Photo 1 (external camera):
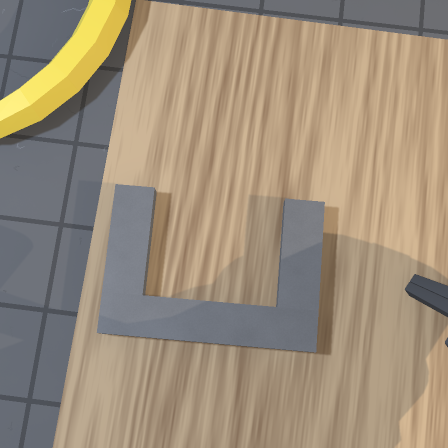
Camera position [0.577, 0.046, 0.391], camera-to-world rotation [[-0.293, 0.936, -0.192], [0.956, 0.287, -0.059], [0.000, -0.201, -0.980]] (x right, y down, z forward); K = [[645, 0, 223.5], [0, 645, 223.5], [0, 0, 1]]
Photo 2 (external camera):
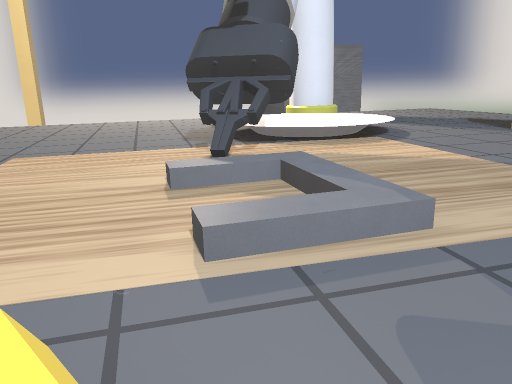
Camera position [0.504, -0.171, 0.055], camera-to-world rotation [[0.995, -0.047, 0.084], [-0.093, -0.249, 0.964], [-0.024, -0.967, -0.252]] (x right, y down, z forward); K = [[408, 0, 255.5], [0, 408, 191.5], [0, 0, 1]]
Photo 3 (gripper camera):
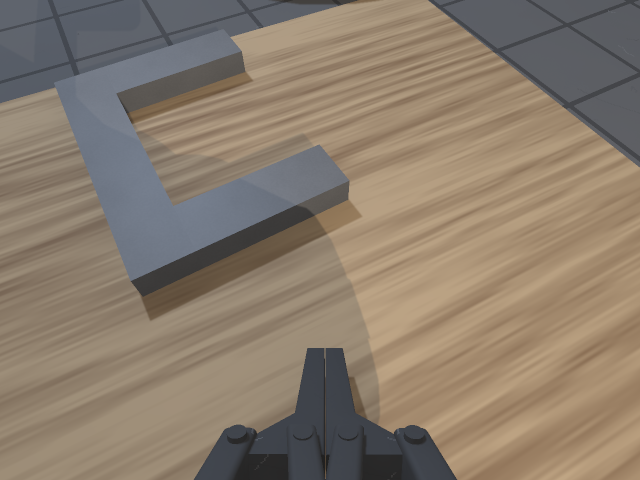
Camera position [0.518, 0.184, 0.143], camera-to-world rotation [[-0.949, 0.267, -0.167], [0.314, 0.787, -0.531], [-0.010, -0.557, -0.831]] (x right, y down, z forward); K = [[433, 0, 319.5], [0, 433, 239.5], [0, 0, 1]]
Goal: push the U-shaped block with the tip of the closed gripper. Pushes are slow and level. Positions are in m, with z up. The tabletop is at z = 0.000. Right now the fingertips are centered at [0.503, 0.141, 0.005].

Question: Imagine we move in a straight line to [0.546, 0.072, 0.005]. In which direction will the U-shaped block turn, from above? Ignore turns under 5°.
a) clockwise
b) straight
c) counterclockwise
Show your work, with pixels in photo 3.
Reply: The push goes from [325, 360] to [165, 230].
In photo 3, it goes mostly left.
The center of mass is at [169, 145].
The push's line passes below the center of mass.
Pushing left, below the center of mass, turns it clockwise.
Answer: a
